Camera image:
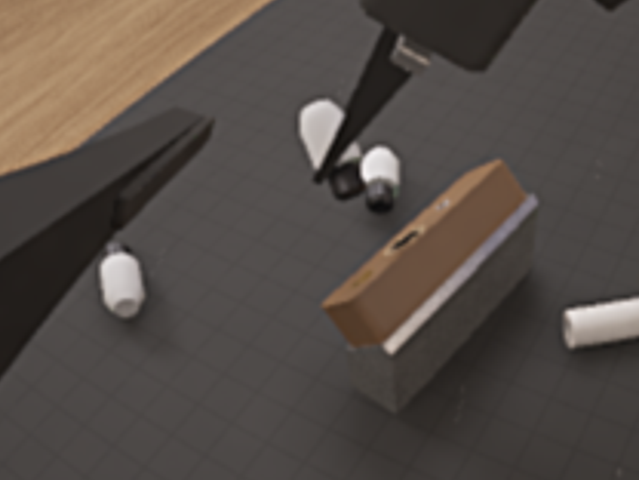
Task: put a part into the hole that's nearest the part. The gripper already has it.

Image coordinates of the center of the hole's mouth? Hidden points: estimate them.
x=404, y=240

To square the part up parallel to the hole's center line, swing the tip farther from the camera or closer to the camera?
Farther

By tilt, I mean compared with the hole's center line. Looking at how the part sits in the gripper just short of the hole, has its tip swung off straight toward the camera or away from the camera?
Its tip has swung 16° toward the camera.

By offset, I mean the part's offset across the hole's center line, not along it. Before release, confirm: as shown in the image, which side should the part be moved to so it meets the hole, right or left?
Right

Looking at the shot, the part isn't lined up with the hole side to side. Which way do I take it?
Right

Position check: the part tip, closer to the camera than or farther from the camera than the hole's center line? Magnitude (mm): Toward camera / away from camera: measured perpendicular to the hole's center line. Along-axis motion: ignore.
Hard to tell from this view: probably between 21.0 mm closer and 7.0 mm farther. I'd look again from closer, or from another side.

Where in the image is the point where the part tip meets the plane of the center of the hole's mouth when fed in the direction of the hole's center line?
x=391, y=251

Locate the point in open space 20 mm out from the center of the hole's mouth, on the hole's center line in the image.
x=378, y=202

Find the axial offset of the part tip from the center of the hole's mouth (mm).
28.8 mm

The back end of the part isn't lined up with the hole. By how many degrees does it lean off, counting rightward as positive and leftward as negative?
+12°

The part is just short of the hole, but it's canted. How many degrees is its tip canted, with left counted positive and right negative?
+12°

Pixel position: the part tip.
x=353, y=196

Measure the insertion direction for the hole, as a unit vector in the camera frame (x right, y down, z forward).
[0.56, 0.82, 0.14]

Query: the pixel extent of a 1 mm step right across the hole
2.3

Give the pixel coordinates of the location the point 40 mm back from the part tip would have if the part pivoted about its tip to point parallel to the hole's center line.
x=299, y=118
